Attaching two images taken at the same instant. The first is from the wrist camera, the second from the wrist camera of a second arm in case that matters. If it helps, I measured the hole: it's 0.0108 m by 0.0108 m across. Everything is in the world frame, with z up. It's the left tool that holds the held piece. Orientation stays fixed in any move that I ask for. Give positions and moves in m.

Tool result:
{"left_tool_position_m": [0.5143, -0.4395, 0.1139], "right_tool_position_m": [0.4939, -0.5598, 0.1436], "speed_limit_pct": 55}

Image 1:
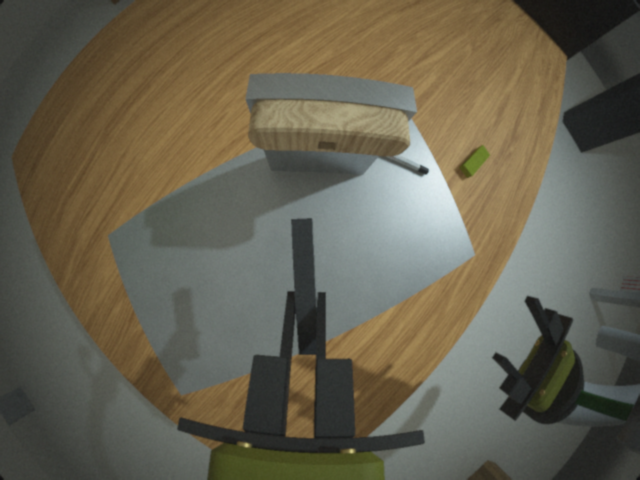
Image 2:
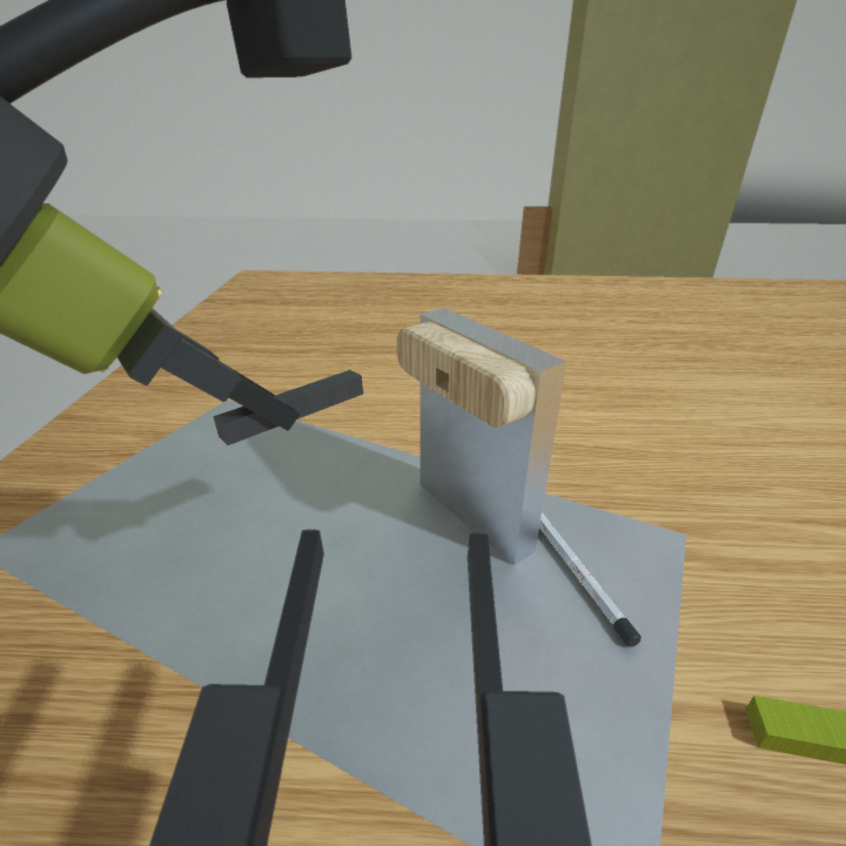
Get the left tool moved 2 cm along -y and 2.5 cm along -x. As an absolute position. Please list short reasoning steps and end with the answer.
Now at [0.5143, -0.4395, 0.1139]
Move by [-0.0250, -0.0200, 0.0000]
x: 0.5143 - 0.0250 = 0.4893
y: -0.4395 - 0.0200 = -0.4595
z: 0.1139 + 0.0000 = 0.1139
Answer: [0.4893, -0.4595, 0.1139]

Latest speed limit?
55%
